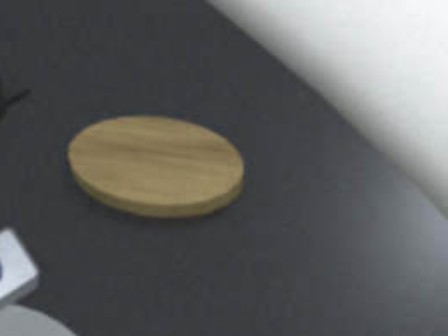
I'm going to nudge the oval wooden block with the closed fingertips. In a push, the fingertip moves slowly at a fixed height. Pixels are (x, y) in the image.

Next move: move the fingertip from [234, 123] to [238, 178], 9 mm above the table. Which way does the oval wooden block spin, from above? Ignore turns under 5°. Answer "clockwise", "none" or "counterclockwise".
clockwise
